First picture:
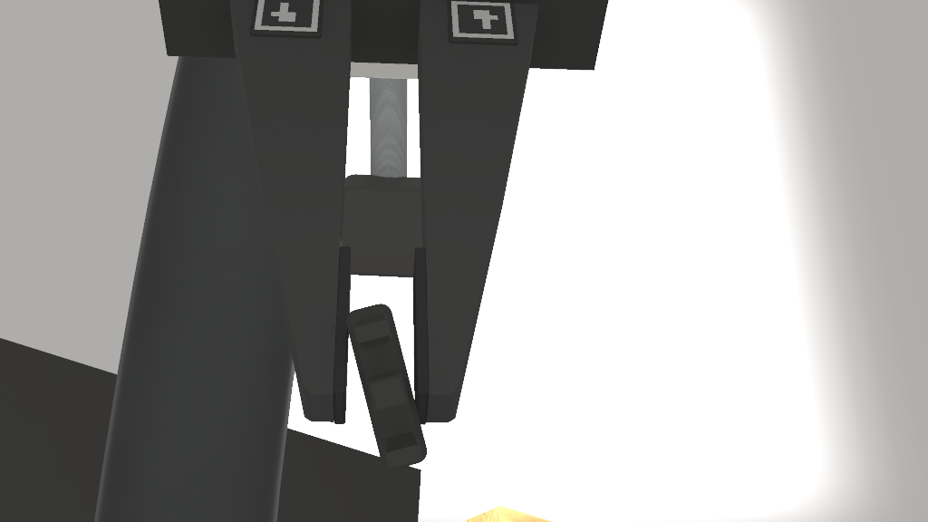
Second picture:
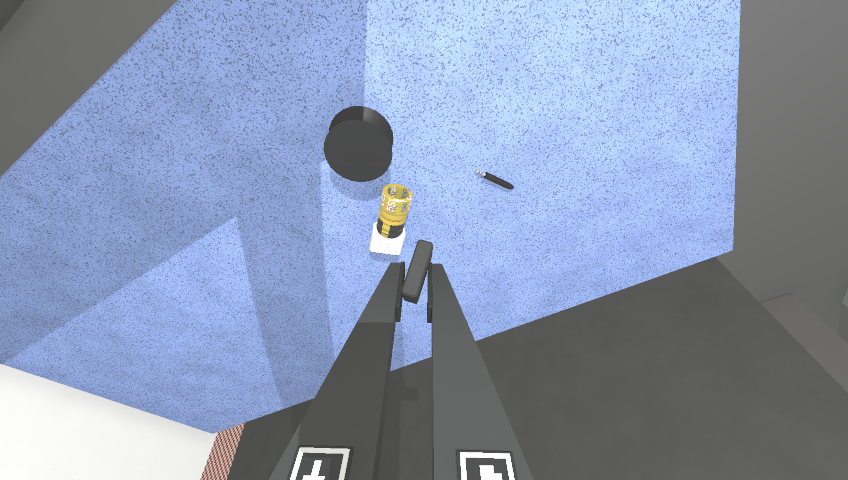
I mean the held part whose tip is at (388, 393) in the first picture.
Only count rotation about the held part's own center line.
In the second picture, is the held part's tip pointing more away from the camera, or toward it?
away

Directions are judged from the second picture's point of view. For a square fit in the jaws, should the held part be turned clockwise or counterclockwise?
counterclockwise

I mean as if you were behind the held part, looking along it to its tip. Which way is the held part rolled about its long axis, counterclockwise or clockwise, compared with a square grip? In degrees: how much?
clockwise, 15 degrees

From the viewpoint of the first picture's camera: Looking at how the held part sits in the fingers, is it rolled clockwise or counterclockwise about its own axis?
counterclockwise
